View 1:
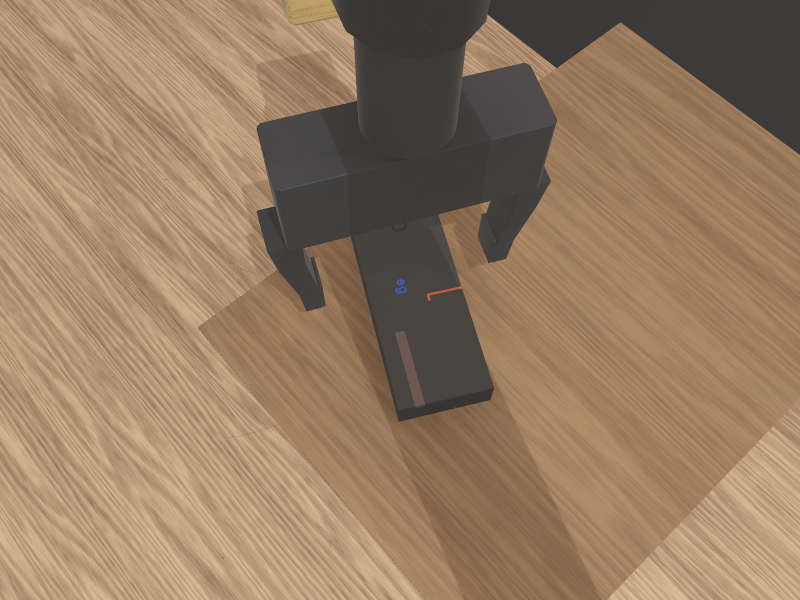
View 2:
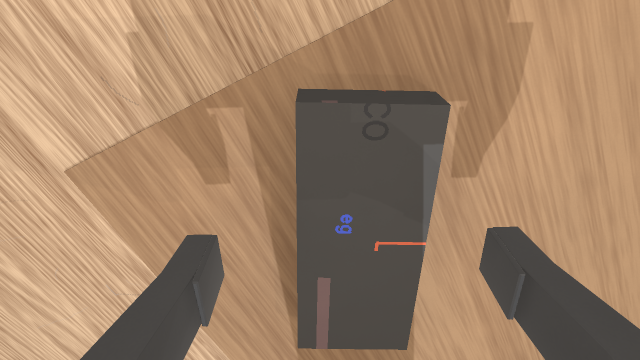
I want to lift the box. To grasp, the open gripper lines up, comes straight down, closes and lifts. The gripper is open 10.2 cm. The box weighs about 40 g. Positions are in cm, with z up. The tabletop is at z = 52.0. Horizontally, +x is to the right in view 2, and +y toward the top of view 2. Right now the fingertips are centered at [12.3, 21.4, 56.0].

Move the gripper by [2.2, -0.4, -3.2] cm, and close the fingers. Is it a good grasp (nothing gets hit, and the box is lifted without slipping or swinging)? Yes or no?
Yes

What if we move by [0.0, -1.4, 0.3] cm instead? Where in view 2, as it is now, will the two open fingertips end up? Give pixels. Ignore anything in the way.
[223, 288] and [478, 282]

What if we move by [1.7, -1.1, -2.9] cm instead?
[274, 235] and [490, 230]

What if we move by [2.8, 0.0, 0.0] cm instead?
[291, 255] and [553, 248]

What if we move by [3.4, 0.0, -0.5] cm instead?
[309, 246] and [563, 240]
